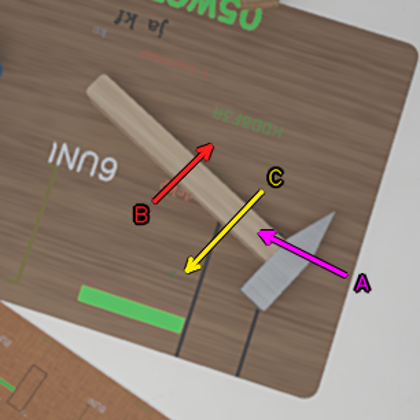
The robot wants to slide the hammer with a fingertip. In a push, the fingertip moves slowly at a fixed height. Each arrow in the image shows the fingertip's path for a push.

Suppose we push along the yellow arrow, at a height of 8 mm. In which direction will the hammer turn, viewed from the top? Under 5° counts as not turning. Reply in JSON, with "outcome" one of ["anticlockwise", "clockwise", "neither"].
{"outcome": "anticlockwise"}
